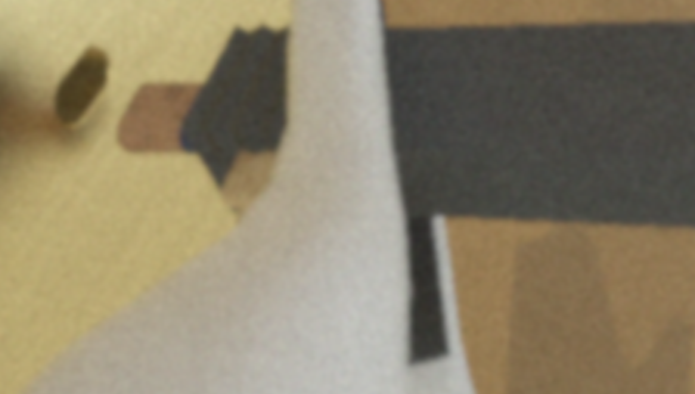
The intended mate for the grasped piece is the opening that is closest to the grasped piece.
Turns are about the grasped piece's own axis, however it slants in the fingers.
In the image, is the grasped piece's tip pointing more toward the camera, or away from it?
Away
